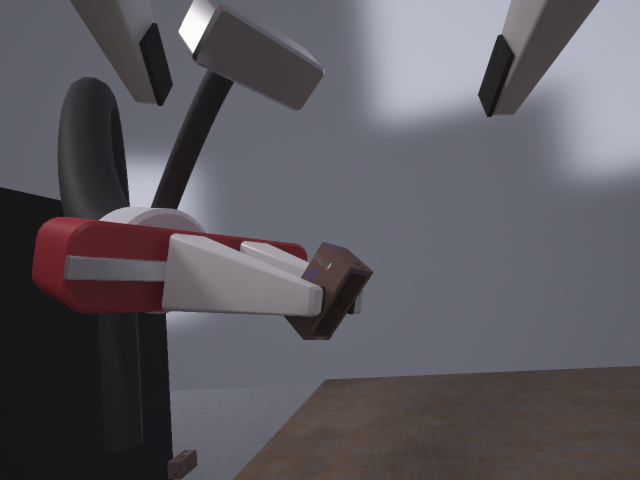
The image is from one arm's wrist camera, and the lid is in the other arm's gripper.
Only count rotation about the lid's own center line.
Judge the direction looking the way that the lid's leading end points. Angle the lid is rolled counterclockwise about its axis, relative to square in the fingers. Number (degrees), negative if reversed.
6

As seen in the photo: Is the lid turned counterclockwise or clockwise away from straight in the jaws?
clockwise

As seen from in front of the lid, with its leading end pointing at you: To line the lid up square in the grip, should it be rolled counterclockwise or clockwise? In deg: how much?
6 deg counterclockwise

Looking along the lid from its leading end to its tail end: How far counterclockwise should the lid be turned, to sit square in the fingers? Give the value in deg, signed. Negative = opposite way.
6
